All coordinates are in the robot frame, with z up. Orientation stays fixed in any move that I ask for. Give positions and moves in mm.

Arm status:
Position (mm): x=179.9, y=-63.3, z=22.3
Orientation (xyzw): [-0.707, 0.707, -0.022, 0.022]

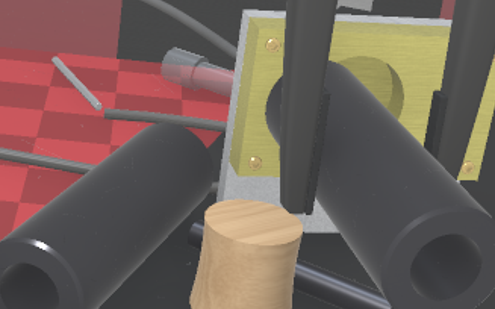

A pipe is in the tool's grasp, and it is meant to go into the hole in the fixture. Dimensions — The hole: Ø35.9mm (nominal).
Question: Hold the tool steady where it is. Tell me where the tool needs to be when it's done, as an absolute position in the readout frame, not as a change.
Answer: x=179.9, y=-63.3, z=22.3
